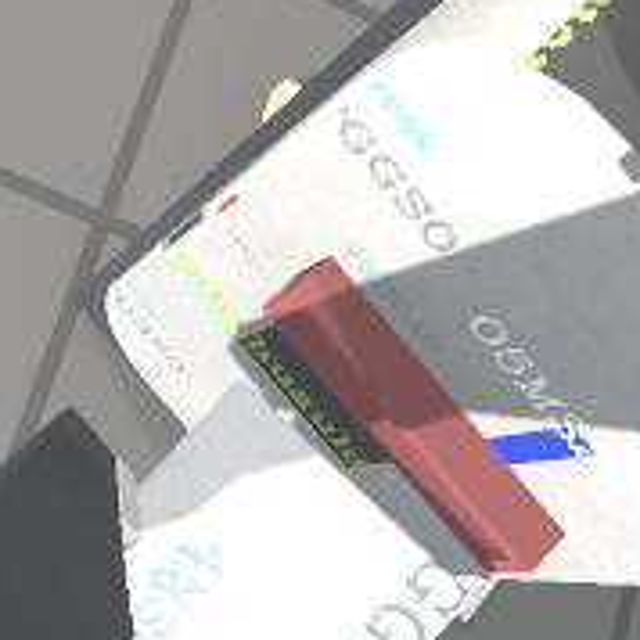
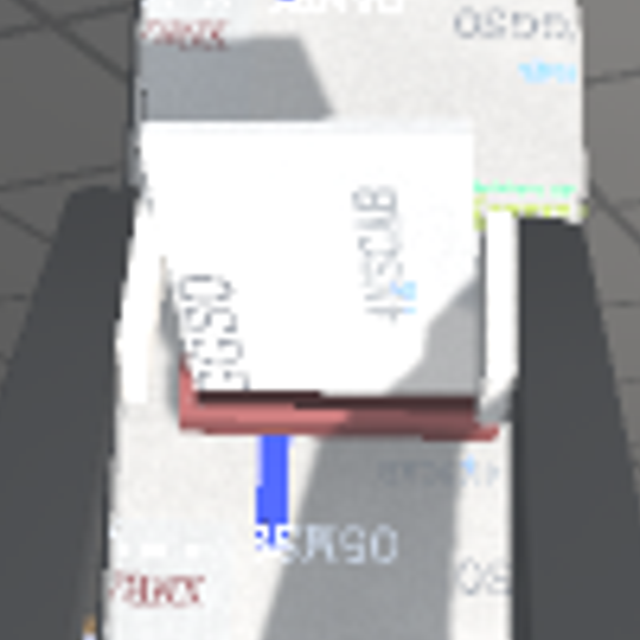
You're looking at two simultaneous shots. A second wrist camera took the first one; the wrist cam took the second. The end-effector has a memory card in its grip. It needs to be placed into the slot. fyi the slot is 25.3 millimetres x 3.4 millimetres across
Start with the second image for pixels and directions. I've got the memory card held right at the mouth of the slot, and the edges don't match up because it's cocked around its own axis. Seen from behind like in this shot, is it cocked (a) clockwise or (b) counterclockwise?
a

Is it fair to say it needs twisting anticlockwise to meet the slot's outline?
Yes

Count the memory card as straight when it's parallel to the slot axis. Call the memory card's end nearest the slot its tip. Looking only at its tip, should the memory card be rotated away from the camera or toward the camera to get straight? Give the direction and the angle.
Away from the camera, 17.6°

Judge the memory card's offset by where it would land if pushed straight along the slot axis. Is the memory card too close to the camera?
Yes.

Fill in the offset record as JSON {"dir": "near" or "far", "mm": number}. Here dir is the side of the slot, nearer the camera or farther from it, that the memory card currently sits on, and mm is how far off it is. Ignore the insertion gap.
{"dir": "near", "mm": 1.0}

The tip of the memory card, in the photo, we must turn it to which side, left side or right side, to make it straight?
left

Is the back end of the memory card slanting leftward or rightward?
It slants leftward.
